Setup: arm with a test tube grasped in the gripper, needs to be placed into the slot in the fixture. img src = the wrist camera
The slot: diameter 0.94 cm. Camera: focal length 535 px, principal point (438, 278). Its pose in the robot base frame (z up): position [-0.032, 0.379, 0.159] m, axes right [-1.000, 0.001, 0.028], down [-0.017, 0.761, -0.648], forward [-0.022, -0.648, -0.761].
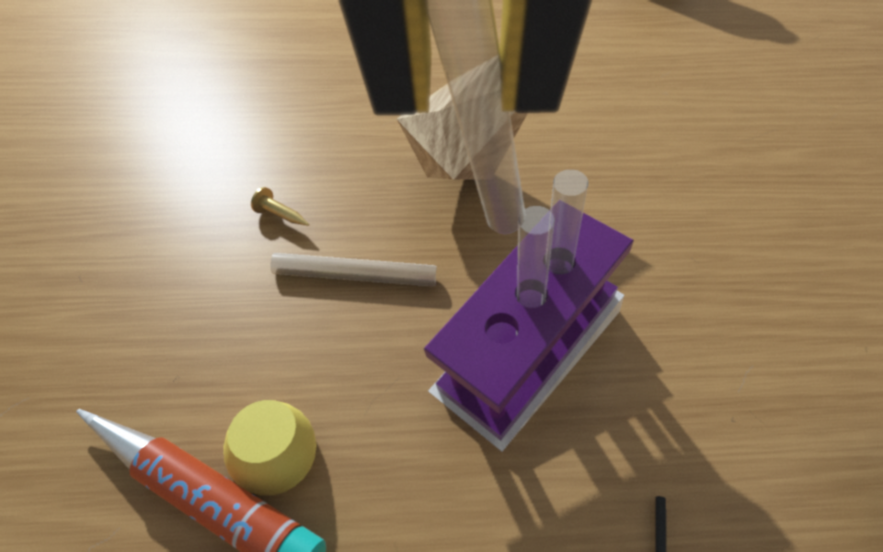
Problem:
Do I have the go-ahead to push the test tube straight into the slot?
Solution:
No. Tilt the test tube's back end 6° right and 6° away from the camera, pivoting on its tip. Move the test tube 0.2 cm left and 0.4 cm toward the camera. Then slide it straight in.
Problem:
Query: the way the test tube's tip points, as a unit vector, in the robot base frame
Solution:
[-0.25, -0.26, -0.93]
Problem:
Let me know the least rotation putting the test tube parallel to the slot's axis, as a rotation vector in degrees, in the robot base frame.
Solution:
[6, -6, 0]
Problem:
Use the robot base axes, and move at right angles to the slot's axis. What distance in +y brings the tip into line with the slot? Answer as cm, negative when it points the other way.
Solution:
+0.4
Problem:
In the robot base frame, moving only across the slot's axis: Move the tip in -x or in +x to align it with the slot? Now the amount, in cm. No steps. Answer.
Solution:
+x, 0.2 cm
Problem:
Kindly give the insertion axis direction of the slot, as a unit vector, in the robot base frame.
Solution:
[-0.14, -0.16, -0.98]
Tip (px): (506, 218)
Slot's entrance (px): (501, 327)
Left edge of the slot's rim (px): (484, 328)
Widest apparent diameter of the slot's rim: 34 px
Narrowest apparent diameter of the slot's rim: 31 px
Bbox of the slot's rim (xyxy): [484, 312, 518, 343]
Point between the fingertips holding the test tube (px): (465, 82)
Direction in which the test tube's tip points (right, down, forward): [0.22, 0.41, 0.88]
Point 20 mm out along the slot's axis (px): (500, 292)
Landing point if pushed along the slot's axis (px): (507, 313)
